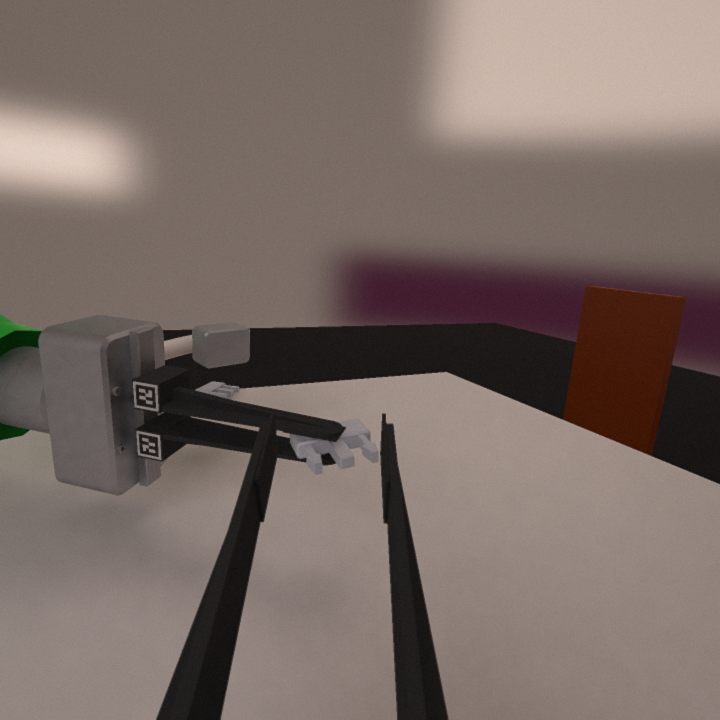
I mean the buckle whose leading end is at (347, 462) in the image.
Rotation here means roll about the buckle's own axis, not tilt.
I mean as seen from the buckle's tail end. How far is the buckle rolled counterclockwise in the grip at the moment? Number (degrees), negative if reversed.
-5
